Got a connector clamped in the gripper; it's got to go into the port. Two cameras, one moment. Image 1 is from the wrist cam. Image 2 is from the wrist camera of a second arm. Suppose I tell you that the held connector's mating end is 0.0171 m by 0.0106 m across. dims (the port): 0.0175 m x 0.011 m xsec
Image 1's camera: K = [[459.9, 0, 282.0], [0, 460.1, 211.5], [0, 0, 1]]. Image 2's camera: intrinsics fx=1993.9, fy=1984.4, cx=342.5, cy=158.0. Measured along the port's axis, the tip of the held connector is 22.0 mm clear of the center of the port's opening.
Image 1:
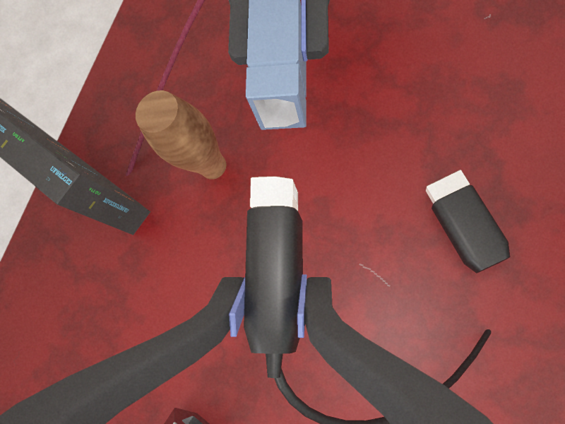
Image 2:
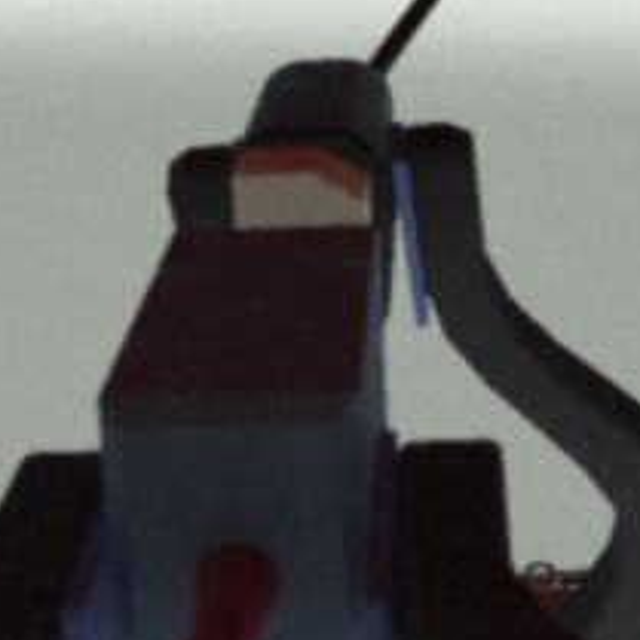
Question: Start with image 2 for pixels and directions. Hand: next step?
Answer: It's lined up and straight, so push it straight in.
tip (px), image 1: (276, 186)
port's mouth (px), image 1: (277, 113)
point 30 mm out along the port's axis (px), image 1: (276, 214)
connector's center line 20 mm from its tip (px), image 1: (275, 258)
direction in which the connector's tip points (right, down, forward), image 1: [0.01, -0.97, 0.25]
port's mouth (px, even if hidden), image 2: (284, 365)
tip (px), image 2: (303, 272)
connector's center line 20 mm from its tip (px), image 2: (318, 206)
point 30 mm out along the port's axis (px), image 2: (311, 244)
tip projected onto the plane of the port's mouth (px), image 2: (283, 365)
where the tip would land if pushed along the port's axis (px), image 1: (277, 113)
